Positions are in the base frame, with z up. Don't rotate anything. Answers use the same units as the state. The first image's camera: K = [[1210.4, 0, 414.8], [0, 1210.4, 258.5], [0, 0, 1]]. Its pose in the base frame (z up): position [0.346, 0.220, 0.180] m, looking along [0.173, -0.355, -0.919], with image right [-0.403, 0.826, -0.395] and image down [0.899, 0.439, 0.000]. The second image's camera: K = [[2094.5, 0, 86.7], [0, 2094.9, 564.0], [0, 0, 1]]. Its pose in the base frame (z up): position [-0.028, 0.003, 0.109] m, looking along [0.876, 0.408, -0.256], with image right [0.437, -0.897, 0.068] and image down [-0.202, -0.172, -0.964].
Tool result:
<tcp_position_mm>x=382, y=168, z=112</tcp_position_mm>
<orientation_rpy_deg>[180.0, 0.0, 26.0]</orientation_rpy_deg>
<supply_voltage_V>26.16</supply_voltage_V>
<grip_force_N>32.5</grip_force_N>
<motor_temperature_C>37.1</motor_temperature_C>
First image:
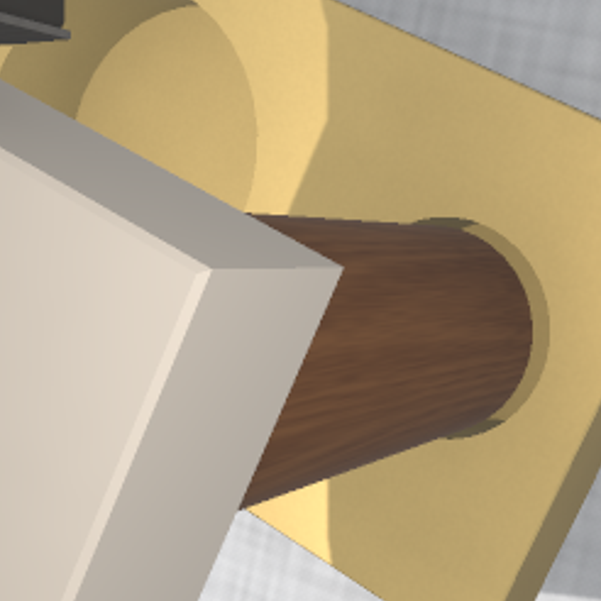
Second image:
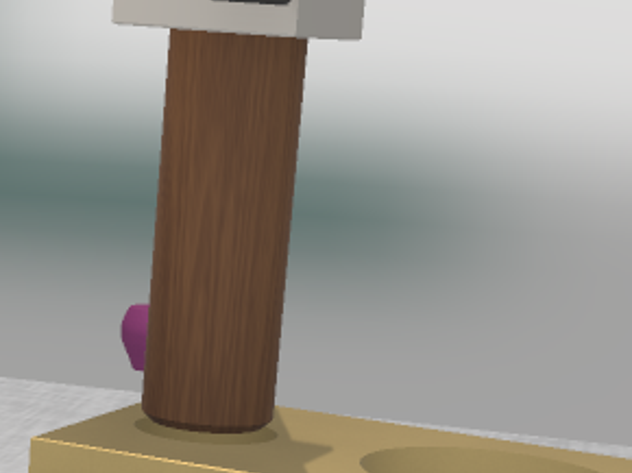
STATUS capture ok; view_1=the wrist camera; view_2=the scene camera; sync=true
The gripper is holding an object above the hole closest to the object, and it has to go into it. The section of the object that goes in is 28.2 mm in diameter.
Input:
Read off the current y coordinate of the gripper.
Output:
168
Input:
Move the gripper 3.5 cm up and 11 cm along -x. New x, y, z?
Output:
x=272, y=168, z=147
